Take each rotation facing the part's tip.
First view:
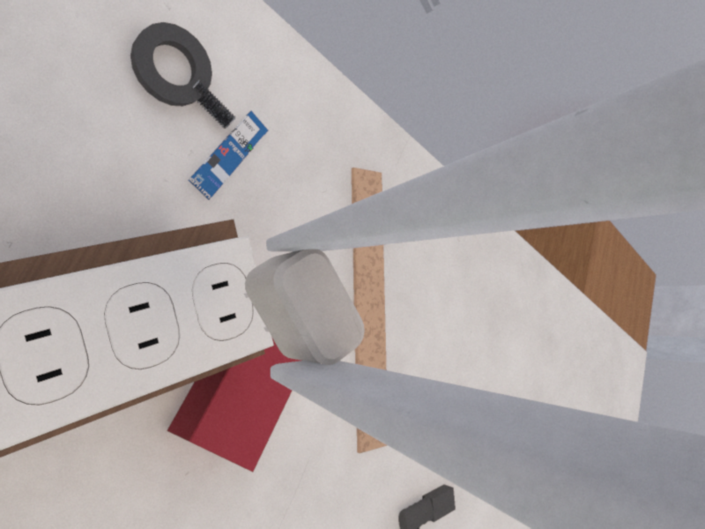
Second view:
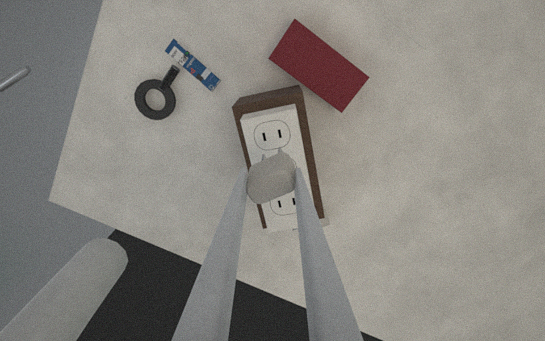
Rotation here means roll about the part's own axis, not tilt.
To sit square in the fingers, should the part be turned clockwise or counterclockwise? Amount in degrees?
Counterclockwise, 29 degrees
